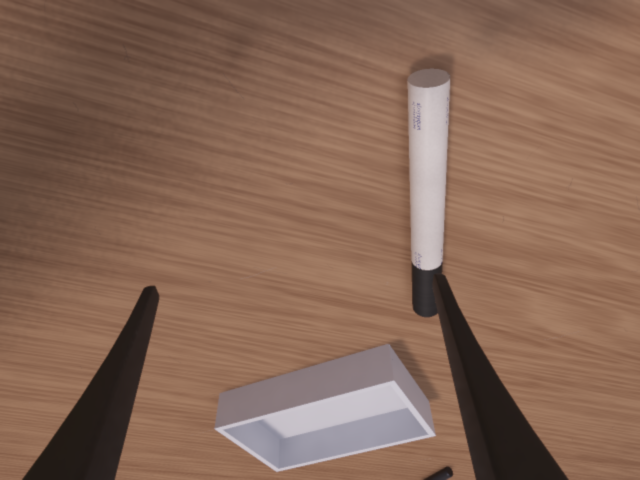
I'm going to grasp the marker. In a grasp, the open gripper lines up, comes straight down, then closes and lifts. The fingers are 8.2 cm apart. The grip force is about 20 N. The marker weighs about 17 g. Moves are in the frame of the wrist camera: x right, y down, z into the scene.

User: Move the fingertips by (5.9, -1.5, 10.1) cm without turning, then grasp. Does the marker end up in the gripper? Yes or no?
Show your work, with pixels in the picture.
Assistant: Open fingertips: (339, 239) and (501, 232)
Their height above the table: 0.6 cm
Way in: clear.
The fingers overlap it by 1.0 cm from their tips.
Width at the pads: 1.6 cm
Once gripped, the pads press on it head-on.
Weight: about 17 g
Center of mass: (427, 216), 1.6 cm horizontally from the middle of where it's gripped
The pads can hold that.
Answer: Yes

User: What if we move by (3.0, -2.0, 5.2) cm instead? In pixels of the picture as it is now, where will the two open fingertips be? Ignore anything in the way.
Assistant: (275, 227) and (478, 218)

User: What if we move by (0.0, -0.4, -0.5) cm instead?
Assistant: (152, 280) and (436, 268)

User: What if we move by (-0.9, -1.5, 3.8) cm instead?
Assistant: (166, 241) and (384, 231)

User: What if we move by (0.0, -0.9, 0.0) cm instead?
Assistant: (157, 262) and (433, 250)

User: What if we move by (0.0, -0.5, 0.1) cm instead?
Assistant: (158, 273) and (432, 261)

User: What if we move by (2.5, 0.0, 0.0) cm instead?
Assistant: (240, 291) and (516, 279)

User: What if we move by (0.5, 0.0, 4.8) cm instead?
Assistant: (210, 278) and (416, 269)
